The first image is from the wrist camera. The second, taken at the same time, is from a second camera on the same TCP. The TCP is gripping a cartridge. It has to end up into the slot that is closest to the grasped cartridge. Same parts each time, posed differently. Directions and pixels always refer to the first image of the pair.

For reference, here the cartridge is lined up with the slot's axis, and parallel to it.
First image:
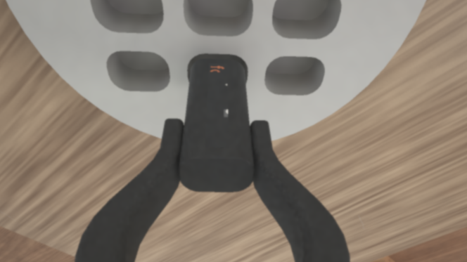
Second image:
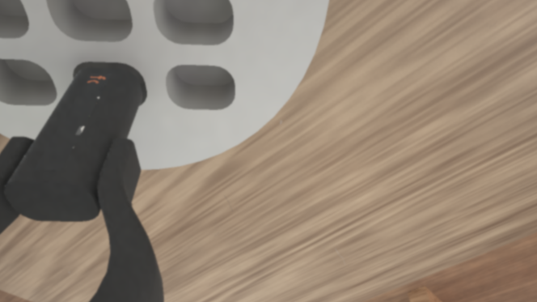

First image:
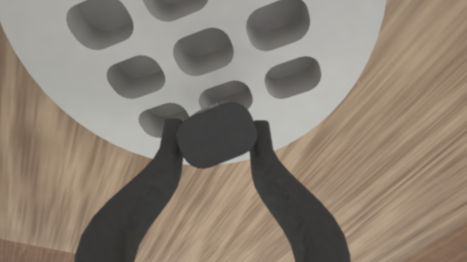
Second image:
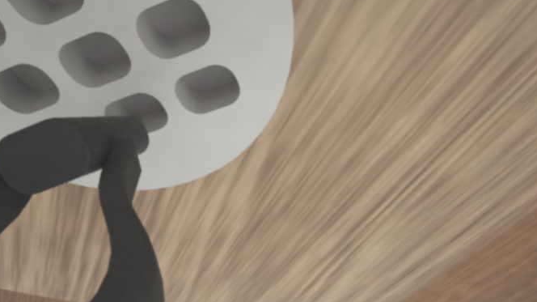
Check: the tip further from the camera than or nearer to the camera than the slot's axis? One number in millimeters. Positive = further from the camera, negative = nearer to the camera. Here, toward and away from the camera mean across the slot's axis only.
1.9
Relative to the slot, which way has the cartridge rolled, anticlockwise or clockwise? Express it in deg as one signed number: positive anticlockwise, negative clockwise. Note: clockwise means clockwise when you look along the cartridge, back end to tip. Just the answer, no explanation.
0
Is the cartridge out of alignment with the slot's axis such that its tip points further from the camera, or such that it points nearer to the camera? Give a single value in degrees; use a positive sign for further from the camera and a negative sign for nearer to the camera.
34
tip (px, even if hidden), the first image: (217, 121)
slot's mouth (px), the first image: (225, 100)

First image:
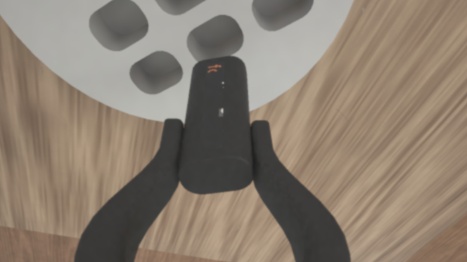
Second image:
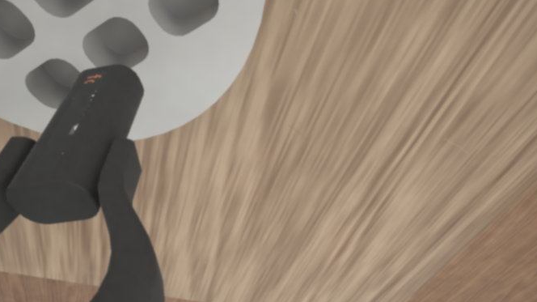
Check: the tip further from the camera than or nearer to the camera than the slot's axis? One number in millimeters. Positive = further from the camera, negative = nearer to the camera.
6.5
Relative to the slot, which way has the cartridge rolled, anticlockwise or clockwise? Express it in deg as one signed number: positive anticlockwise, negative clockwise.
-19
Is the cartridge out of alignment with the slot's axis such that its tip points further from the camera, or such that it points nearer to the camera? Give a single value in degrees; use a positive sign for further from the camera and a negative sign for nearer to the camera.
-3
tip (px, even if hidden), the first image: (219, 74)
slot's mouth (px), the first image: (215, 41)

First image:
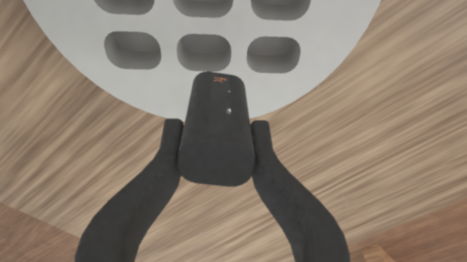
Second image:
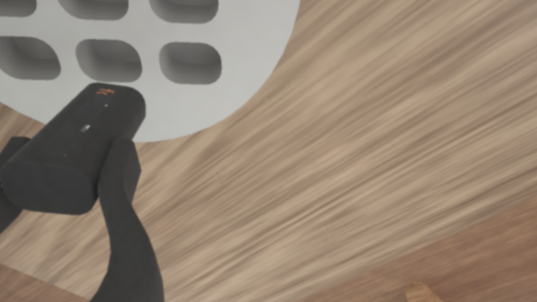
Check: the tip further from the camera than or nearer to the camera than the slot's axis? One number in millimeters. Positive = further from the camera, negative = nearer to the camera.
5.5
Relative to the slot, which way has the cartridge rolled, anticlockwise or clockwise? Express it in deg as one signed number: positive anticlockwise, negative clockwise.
-6
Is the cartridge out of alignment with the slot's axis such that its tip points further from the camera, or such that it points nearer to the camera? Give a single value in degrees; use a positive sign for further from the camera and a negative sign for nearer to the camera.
11
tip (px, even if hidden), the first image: (218, 90)
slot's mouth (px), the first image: (204, 53)
